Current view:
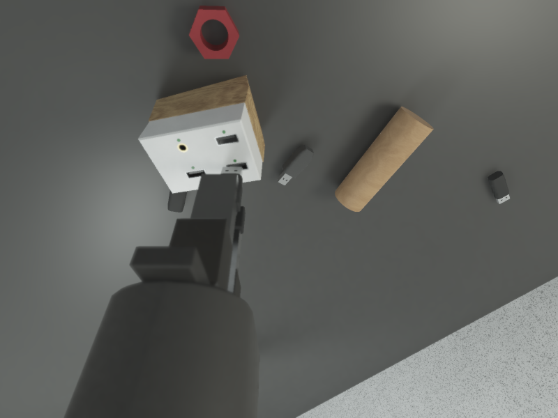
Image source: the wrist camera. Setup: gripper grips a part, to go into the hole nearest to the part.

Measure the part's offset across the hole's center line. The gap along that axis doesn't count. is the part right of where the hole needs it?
no
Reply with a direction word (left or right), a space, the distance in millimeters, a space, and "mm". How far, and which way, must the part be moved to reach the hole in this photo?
right 2.6 mm
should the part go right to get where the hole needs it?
yes
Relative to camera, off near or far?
Far
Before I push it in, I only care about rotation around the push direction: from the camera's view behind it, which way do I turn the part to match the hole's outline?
Counterclockwise
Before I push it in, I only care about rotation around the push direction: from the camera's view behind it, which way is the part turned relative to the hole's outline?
Clockwise
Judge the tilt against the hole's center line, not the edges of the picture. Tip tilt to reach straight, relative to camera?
11° toward the camera.
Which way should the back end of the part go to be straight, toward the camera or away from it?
Away from the camera, by 11°.
